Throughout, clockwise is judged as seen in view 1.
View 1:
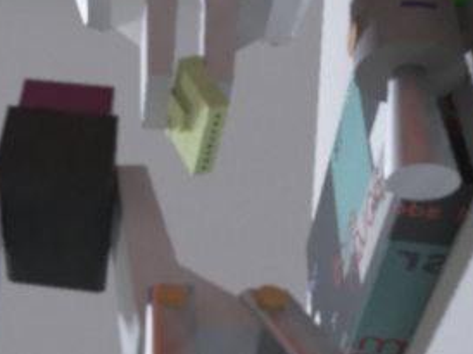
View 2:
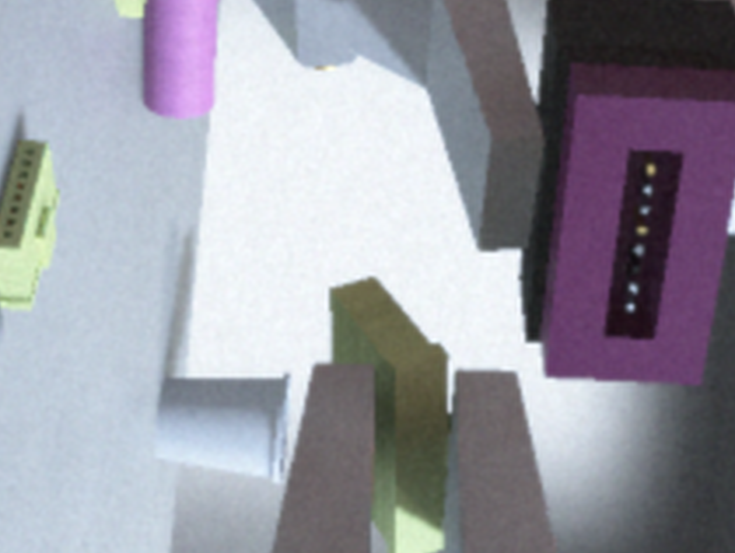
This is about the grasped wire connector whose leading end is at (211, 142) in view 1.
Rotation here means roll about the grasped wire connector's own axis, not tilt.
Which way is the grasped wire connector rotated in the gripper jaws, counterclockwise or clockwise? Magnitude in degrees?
Clockwise, 2.9 degrees
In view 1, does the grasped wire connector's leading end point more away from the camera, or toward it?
Toward
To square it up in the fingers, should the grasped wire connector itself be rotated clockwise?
No
